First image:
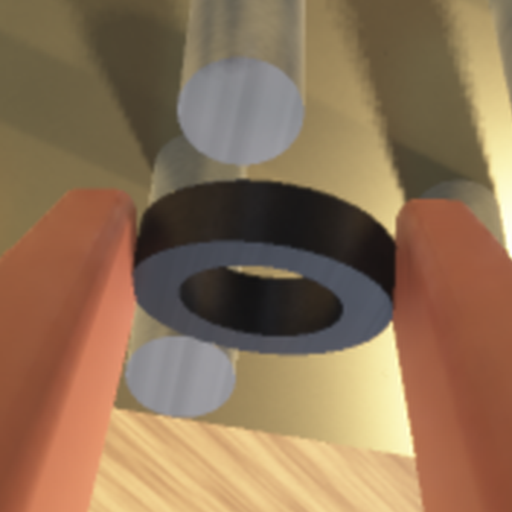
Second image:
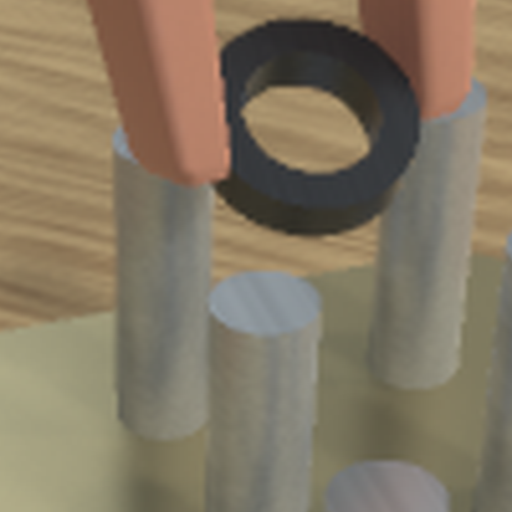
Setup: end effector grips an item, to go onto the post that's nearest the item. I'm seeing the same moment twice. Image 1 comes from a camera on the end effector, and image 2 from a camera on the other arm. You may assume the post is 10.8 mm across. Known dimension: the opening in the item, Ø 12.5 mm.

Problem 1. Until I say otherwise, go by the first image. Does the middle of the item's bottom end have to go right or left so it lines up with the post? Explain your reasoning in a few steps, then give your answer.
Leading end at [268, 241], post at [240, 112]
Gap along the axis ≈ 16.8 mm
Pushed straight on, it lands at [271, 122]
Its miss has a component of 31.4 px right
Scale that way ≈ 11.65 px/mm
Offset = 31.4 / 11.65 = 2.7 mm
So: left
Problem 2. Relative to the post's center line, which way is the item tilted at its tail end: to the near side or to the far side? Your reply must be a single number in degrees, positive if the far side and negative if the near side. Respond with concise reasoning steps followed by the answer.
If it were straight, the item would be seen about 37° from end-on
It's seen about 64° from end-on
Its tail end leans 64 - 37 = 27° to the far side, so its leading end points to the near side
So: 27
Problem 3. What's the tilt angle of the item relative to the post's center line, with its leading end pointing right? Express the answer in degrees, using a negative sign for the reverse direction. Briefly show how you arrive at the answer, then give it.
Leading end at [268, 241]
10 mm back along its center line: [253, 363]
If it were straight, that would be at [265, 327]
The difference has a component of 10.8 px left
At about 13.8 px/mm, that's 10.8 / 13.8 = 0.8 mm
Its tail end leans asin(0.8 / 10) = 5° that way, so its leading end points right
So: 5
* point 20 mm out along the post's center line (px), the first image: [232, 257]
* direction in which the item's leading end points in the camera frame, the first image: [0.11, -0.89, 0.45]
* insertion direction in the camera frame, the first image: [0.02, -0.60, 0.80]
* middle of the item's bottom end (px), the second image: [301, 144]
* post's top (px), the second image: [264, 301]
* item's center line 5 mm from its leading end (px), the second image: [311, 112]
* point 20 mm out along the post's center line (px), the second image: [272, 115]
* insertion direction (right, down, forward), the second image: [-0.01, 0.71, 0.71]
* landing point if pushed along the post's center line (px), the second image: [293, 299]
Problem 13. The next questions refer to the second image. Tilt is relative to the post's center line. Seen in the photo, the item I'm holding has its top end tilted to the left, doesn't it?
No
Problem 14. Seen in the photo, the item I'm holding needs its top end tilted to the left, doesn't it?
Yes
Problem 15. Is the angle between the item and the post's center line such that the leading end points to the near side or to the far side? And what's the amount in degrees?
25 deg to the far side
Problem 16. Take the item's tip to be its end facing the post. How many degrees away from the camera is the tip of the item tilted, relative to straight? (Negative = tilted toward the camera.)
25°
